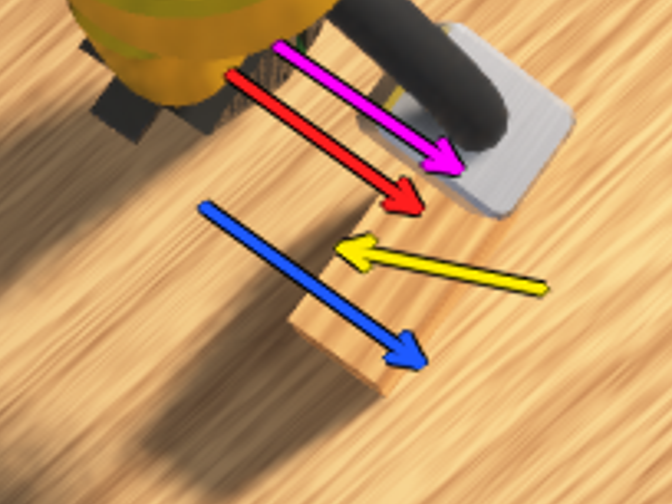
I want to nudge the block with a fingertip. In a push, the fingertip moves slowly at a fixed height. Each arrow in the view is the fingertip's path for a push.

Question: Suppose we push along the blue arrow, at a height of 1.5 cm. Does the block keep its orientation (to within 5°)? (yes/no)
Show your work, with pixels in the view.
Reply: The push goes from (205, 207) to (419, 362).
In the view, it goes mostly right.
The center of mass is at (405, 267).
The push's line passes below the center of mass.
Pushing right, below the center of mass, turns it counterclockwise.
Answer: no
